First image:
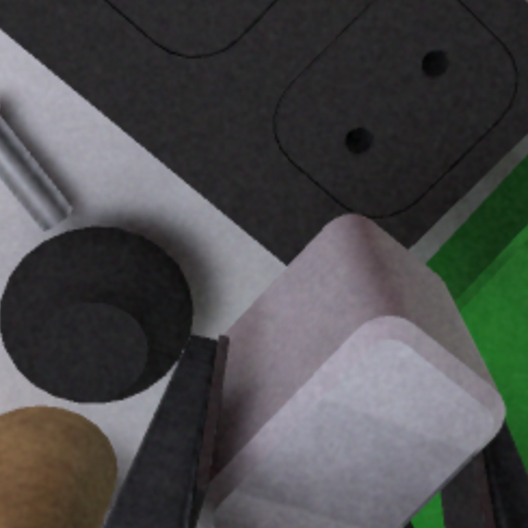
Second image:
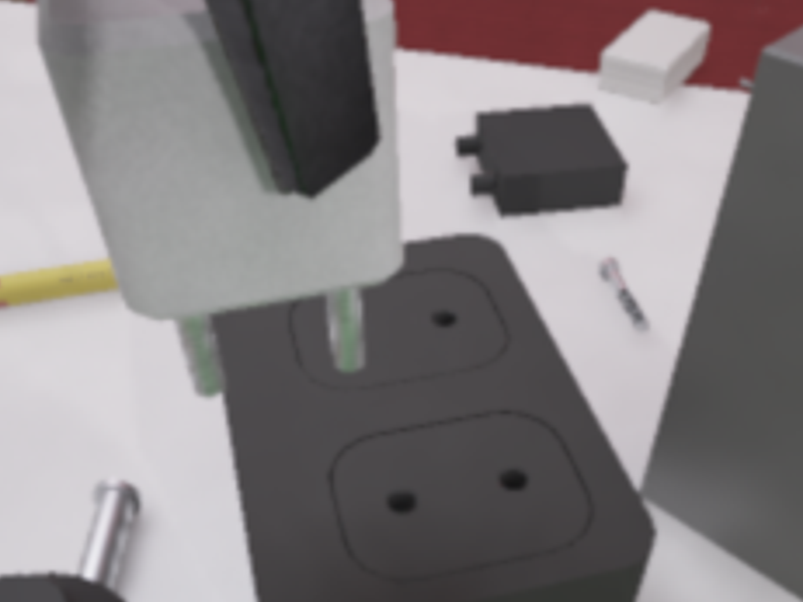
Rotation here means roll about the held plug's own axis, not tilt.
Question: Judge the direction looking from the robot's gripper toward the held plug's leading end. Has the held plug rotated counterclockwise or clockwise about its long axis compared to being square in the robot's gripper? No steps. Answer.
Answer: Clockwise
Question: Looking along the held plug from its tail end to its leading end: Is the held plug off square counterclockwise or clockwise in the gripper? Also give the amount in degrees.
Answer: 28° clockwise
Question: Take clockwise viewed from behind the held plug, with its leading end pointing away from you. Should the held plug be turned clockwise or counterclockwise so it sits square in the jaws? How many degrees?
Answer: 28° counterclockwise
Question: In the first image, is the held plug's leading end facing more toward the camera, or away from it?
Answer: Away
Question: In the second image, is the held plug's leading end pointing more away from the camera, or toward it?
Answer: Away
